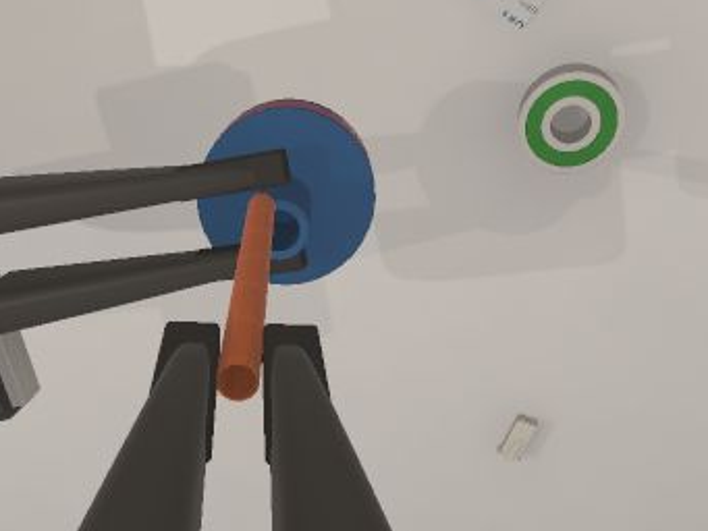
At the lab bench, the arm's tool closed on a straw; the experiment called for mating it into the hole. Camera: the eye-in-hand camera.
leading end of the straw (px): (261, 206)
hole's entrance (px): (278, 230)
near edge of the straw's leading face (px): (264, 193)
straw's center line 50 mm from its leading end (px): (252, 273)
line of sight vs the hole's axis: 16°
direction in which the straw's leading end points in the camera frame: [0.07, -0.46, 0.89]
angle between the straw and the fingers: 3°
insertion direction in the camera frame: [0.11, -0.43, 0.90]
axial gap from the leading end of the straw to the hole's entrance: 6.7 mm
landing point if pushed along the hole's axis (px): (263, 200)

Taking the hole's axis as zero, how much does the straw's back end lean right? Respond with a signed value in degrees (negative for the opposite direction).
3

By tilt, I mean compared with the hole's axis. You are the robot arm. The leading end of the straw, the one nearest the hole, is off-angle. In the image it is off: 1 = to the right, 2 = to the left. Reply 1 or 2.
2

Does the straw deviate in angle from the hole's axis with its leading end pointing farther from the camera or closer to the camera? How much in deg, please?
closer, 1°

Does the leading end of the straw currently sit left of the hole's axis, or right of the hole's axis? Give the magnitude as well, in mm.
left, 6.1 mm

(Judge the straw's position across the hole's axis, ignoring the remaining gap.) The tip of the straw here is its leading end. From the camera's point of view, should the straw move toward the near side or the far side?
Toward the far side.

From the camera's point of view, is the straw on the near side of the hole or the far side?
The near side.
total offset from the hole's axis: 9.5 mm
